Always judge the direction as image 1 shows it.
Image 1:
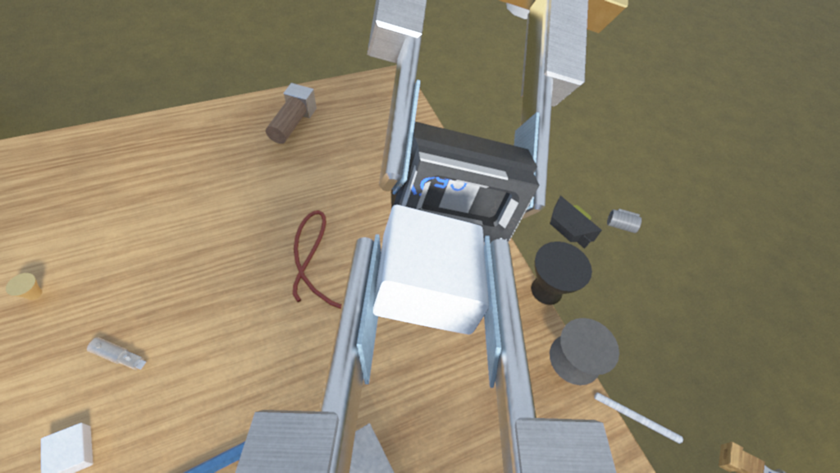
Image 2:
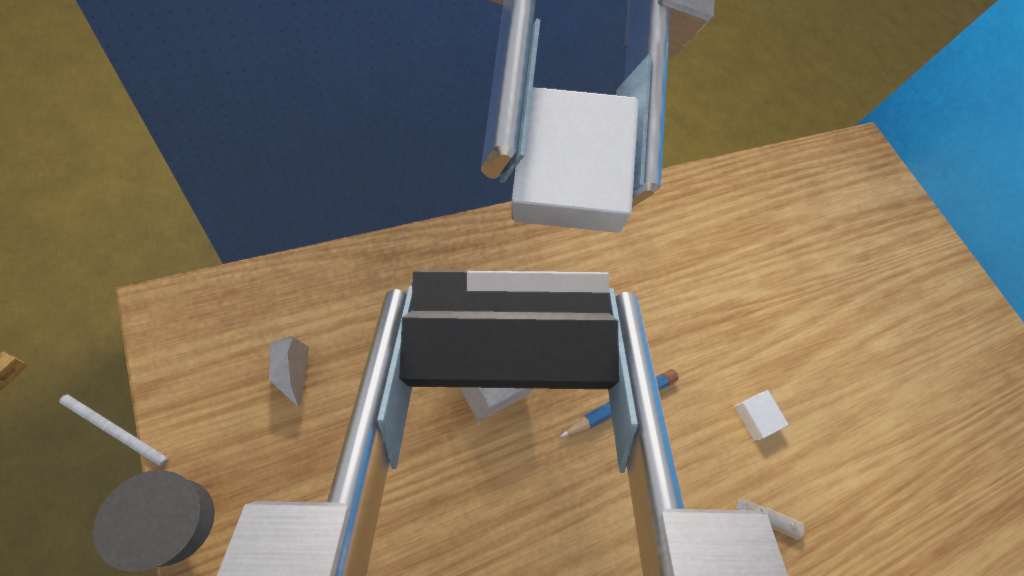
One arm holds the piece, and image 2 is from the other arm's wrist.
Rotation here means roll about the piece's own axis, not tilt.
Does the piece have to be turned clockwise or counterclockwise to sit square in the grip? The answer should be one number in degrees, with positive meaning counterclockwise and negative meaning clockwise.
17
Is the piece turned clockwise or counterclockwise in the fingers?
Clockwise
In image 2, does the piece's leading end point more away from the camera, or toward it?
Toward
